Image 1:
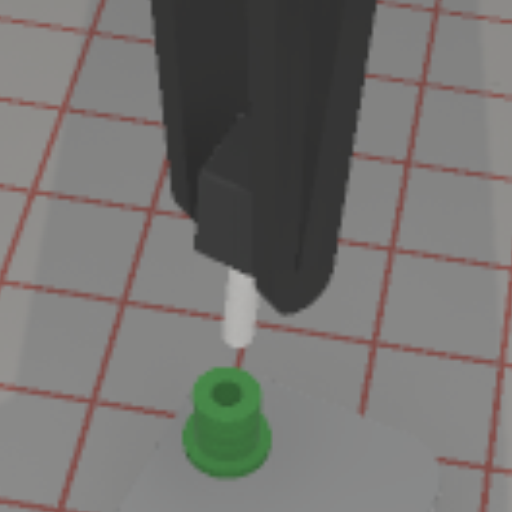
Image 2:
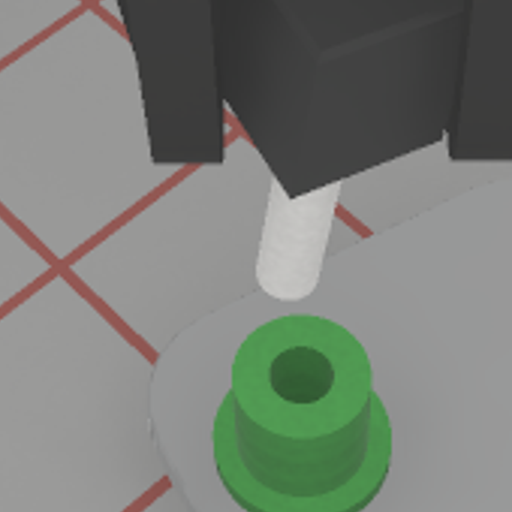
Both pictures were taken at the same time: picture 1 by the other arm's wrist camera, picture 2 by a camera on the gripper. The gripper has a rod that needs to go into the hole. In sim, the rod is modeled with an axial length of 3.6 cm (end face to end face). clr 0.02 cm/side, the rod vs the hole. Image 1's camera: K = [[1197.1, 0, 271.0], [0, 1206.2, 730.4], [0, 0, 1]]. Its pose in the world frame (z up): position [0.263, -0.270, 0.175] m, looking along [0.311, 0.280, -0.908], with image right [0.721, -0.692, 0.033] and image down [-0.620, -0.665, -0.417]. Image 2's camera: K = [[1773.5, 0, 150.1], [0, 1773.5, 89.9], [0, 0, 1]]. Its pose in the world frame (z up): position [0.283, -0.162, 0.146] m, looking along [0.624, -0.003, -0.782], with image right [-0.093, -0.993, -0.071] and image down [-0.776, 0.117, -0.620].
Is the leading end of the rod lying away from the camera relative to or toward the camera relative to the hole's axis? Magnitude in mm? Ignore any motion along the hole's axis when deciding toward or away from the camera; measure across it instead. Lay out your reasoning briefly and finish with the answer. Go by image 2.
Image 2: bottom at (286, 273), hole at (301, 374)
Image 1: bottom at (237, 334), hole at (227, 393)
Let g be the gap along the axis, d the offset away from image 2's camera, and s the offset to the right in image 2
s ≈ -1.0 mm
In image 2 it looks 7.8 mm out along the axis: 0.49 g + 0.87 d + 0.01 s = 7.8
In image 1 it looks 1.7 mm across the axis (right is positive): 0.82 d + 0.58 s = 1.7
Solving: g = 11.0 mm, d = 2.8 mm
Answer: 2.8 mm away

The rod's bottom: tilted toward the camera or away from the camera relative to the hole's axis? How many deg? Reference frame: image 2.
0°

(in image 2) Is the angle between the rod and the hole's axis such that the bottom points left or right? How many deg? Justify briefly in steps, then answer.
Bottom at (286, 273)
30 mm back along its center line: (340, 25)
If it were straight, that would be at (282, 24)
The difference has a component of 58.0 px right
At about 15.49 px/mm, that's 58.0 / 15.49 = 3.7 mm
Its top leans asin(3.7 / 30) = 7° that way, so its bottom points left
Answer: 7° left

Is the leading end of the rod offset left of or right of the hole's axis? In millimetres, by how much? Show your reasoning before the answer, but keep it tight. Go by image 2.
Bottom at (286, 273), hole at (301, 374)
Gap along the axis ≈ 11.0 mm
Pushed straight in, it lands at (288, 344)
Its miss has a component of 12.7 px left
Scale that way ≈ 12.17 px/mm
Offset = 12.7 / 12.17 = 1.0 mm
Answer: 1.0 mm left
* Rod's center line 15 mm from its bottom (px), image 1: (245, 269)
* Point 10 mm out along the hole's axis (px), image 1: (227, 351)
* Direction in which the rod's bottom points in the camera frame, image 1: [-0.11, 0.32, 0.94]
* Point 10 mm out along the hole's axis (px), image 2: (300, 311)
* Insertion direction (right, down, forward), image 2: [0.07, 0.62, 0.78]
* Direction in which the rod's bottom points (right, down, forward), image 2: [-0.05, 0.62, 0.79]
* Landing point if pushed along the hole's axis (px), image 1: (237, 381)

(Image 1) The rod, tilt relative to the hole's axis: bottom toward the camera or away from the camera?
Away

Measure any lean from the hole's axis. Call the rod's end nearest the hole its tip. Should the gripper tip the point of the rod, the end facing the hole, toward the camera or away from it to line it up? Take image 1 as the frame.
Toward the camera

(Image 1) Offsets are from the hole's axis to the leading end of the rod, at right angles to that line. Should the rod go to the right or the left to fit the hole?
It should go to the left.

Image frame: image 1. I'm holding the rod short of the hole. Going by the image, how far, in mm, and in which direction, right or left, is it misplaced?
1.7 mm, right
